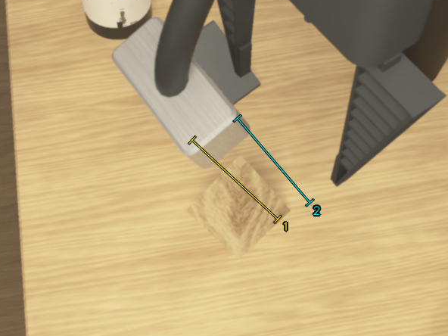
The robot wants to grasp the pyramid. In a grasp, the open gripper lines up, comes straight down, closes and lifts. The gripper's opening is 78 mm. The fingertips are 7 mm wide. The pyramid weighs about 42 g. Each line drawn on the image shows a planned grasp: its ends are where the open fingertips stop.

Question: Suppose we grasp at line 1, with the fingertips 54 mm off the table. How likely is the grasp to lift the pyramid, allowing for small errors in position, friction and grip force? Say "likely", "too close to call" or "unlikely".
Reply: likely
